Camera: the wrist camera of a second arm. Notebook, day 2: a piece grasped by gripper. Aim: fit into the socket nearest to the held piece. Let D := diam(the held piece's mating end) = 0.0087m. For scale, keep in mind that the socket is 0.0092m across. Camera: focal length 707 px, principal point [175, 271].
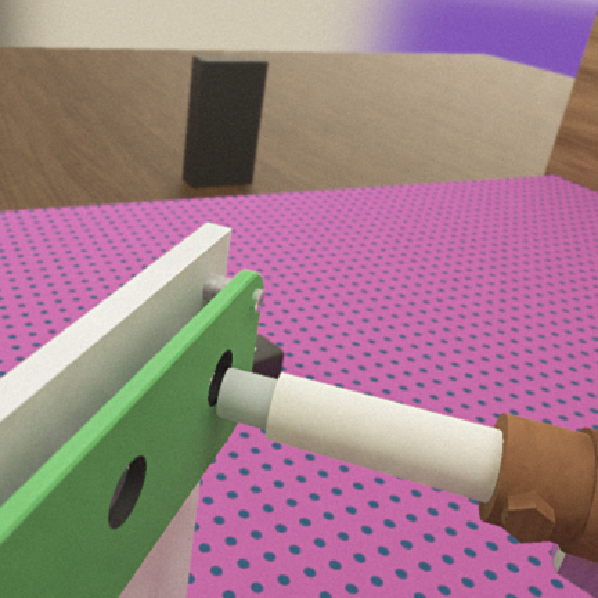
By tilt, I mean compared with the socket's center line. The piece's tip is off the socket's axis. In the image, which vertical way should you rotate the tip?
Up
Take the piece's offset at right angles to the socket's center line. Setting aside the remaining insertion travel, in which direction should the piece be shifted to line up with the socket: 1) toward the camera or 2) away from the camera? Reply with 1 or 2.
1
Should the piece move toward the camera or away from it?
toward
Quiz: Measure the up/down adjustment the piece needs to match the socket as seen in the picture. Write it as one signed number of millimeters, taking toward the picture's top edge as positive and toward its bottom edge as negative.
+2.0 mm
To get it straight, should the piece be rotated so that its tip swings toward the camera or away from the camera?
Away from the camera
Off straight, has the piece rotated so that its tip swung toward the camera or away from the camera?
Toward the camera
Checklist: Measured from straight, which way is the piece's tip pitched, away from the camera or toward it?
The tip is pitched 5° toward the camera.
